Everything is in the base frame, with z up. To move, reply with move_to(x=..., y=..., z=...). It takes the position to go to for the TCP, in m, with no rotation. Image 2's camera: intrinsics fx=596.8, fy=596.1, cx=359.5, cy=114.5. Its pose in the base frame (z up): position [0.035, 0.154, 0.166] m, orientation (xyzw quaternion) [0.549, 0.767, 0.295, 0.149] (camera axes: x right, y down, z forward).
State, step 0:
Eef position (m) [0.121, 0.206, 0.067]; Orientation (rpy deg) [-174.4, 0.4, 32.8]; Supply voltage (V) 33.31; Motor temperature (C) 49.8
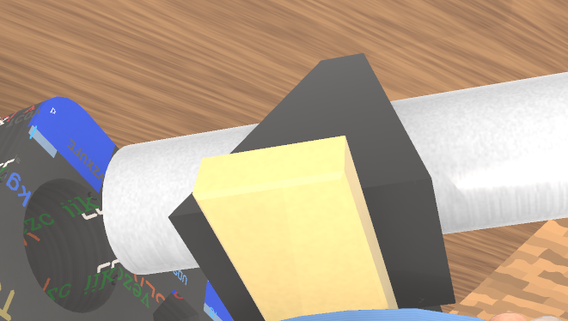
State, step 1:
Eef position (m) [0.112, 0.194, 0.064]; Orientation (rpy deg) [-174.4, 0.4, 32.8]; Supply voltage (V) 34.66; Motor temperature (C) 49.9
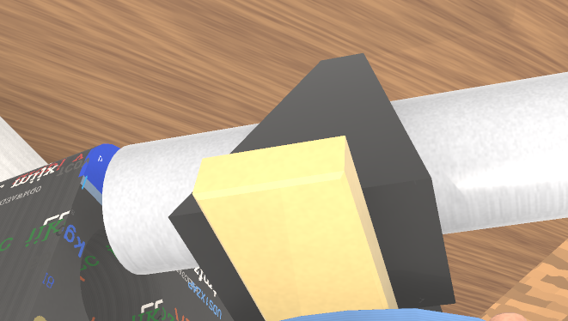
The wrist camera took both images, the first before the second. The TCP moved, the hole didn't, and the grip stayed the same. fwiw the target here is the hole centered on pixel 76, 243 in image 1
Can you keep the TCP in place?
move_to(x=0.112, y=0.194, z=0.064)
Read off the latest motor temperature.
49.9 C
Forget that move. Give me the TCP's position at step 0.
[0.121, 0.206, 0.067]
